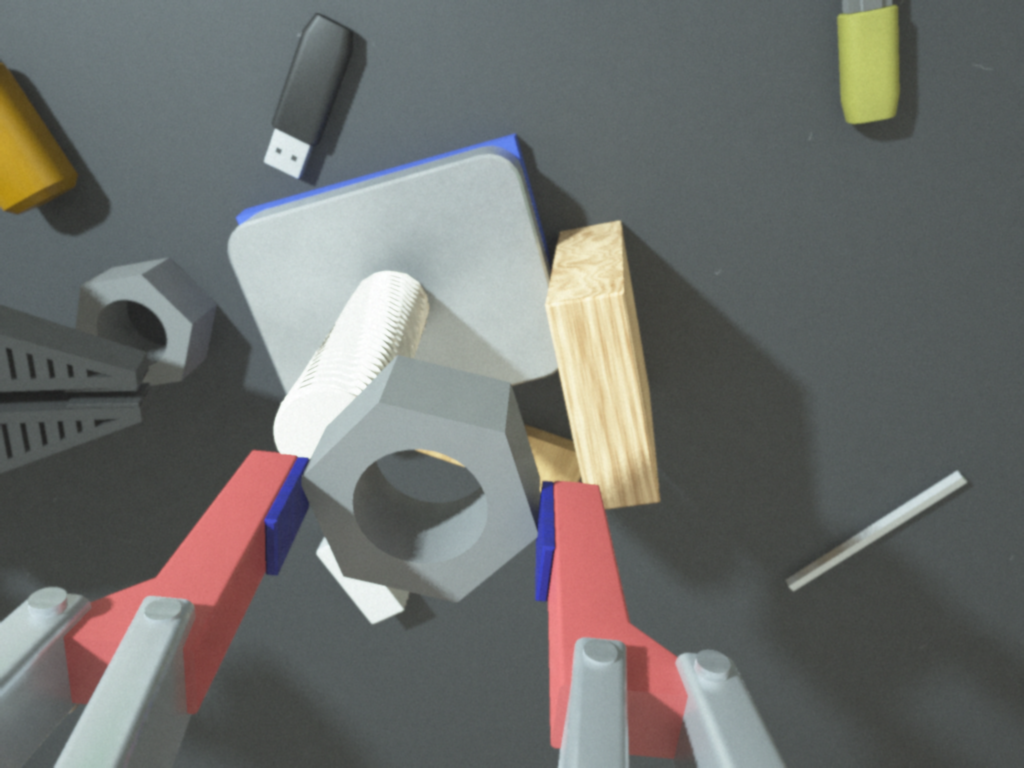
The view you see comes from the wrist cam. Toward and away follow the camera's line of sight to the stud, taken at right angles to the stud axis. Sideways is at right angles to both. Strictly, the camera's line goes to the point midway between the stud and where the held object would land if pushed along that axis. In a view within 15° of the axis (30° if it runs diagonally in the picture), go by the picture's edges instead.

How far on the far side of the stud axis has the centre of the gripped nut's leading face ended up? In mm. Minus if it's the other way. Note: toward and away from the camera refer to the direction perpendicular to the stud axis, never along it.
-11.2

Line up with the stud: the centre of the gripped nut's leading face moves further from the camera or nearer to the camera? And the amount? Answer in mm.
Further, 11.2 mm

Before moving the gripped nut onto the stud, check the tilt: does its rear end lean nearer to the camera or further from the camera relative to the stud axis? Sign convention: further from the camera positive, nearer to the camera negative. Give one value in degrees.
3

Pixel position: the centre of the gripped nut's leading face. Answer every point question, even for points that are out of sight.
(434, 451)

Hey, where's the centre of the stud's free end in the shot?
(327, 437)

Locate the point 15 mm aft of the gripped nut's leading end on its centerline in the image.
(424, 492)

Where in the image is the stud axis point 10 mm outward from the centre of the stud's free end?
(316, 459)

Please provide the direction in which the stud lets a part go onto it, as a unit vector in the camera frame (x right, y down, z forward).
[0.02, -0.39, 0.92]

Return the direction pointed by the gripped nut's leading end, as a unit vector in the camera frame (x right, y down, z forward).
[0.04, -0.43, 0.90]

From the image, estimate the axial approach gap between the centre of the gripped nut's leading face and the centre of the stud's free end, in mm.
10.5 mm

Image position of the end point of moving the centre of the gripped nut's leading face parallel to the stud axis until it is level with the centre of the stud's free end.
(439, 428)

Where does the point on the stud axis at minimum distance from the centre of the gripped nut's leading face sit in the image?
(315, 461)

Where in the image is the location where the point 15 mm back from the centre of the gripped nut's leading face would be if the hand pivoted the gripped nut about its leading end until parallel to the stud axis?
(425, 488)

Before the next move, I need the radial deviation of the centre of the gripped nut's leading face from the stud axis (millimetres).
24.5 mm
